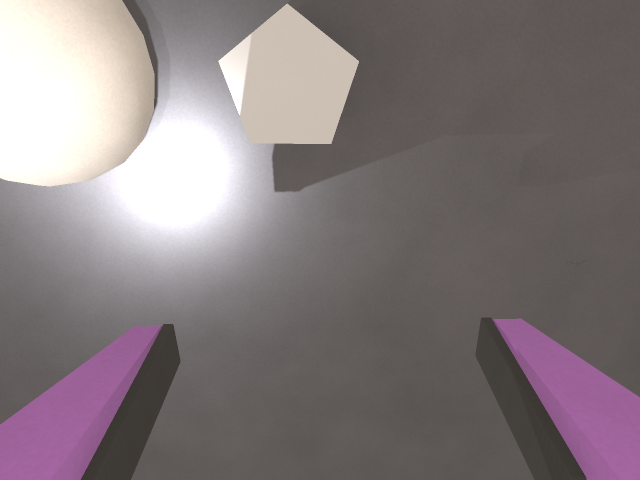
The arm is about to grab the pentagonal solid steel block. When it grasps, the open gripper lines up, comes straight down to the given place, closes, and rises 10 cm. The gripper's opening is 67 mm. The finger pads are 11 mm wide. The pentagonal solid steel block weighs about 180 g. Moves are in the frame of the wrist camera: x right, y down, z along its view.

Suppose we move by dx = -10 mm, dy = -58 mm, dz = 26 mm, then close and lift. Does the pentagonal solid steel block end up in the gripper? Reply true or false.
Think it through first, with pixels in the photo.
Open fingertips: (170, 115) and (408, 109)
Their height above the table: 17 mm
Way in: clear.
The fingers overlap it by 13 mm from their tips.
Width at the pads: 27 mm
Once gripped, the pads press on it about 20° from head-on.
Weight: about 180 g
Center of mass: (292, 79), 9 mm horizontally from the middle of where it's gripped
The pads can hold that.
Answer: true
